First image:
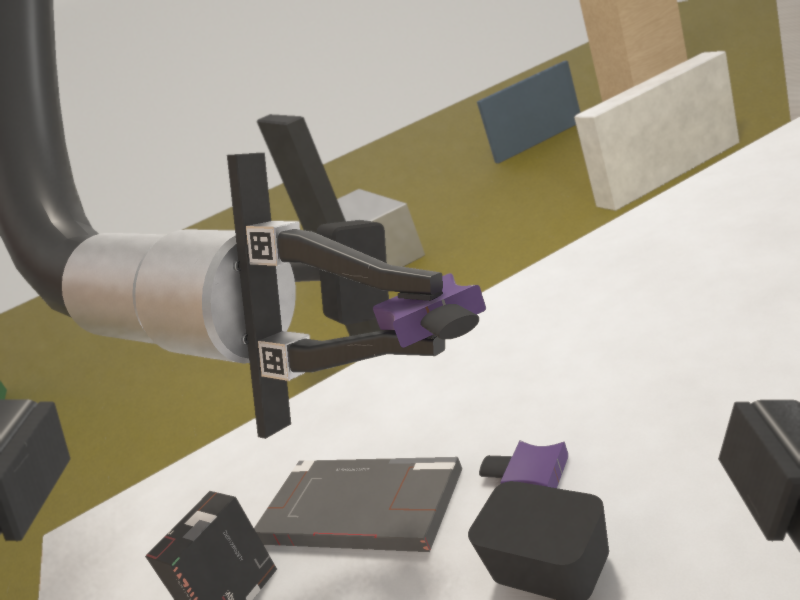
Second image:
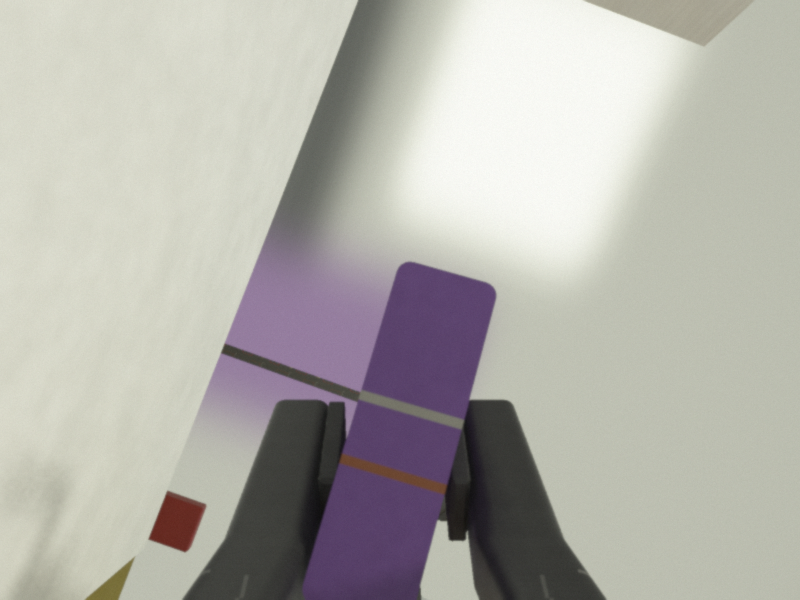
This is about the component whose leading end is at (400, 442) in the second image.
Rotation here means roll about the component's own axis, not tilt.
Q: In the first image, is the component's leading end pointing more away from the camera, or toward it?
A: toward
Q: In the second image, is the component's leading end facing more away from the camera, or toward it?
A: away
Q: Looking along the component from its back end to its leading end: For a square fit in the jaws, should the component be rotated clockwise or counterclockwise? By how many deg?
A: counterclockwise, 16 degrees
